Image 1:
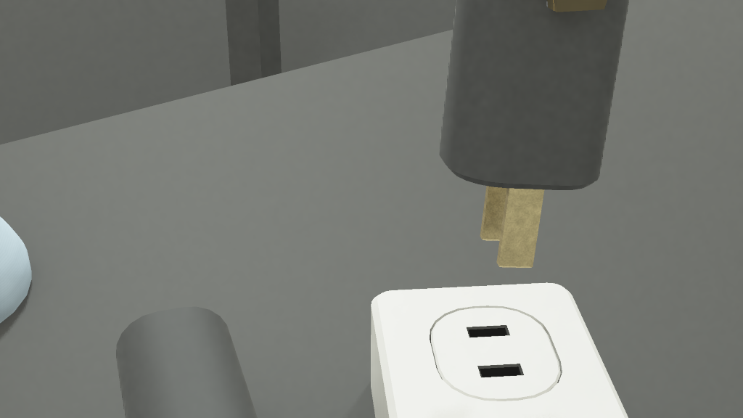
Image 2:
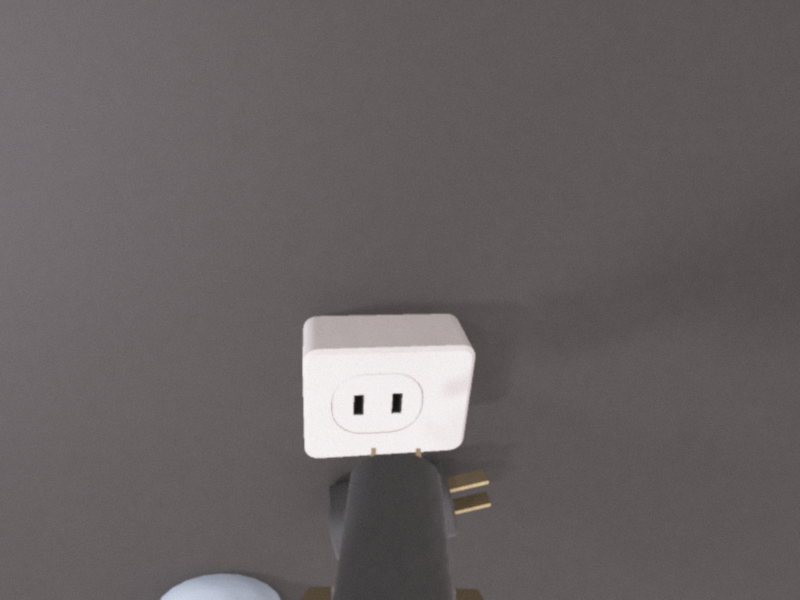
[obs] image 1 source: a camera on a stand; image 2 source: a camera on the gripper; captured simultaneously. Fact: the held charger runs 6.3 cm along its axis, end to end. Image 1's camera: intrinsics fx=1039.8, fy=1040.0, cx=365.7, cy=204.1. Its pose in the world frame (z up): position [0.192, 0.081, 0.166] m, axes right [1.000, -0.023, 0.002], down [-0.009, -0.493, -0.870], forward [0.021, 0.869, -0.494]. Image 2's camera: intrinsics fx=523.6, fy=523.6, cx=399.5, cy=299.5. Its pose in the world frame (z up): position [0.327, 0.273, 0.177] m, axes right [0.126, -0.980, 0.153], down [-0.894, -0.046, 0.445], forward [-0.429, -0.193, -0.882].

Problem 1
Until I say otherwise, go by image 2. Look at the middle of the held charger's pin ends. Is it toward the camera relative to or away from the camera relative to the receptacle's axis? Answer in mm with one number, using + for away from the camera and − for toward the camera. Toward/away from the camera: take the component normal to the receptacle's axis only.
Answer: 0.5

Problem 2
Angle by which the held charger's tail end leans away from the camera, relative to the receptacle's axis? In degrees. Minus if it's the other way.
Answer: -7

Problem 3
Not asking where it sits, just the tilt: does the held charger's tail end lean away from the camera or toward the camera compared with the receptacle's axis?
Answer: Toward

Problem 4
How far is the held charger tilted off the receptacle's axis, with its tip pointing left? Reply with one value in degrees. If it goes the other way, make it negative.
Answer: -8

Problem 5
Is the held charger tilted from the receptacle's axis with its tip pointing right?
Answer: Yes

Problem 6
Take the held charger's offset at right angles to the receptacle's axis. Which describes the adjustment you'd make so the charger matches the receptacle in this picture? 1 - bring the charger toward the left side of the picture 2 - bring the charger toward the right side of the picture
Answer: 1

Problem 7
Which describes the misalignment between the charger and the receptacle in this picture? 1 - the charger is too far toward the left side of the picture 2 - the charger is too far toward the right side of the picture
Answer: 2

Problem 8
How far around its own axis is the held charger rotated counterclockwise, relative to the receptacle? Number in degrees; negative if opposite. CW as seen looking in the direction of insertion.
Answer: 2

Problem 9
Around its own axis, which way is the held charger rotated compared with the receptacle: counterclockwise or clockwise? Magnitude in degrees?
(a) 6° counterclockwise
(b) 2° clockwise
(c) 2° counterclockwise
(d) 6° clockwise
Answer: c
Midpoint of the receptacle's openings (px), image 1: [494, 350]
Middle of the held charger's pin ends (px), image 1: [505, 252]
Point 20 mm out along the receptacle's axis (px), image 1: [500, 265]
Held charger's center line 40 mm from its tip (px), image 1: [535, 38]
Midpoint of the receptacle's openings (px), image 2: [377, 404]
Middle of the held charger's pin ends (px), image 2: [395, 456]
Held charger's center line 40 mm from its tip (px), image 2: [393, 572]
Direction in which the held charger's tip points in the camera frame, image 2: [0.00, -0.35, 0.94]
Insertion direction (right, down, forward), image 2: [-0.15, -0.45, 0.88]
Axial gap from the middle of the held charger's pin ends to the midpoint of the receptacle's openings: 24.3 mm
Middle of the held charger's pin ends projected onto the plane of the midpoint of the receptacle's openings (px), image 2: [385, 403]
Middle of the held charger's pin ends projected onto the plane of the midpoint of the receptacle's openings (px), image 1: [496, 357]

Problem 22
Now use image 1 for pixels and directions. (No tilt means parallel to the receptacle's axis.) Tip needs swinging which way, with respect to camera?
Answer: Away from the camera.

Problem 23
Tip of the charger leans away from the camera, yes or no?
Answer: No
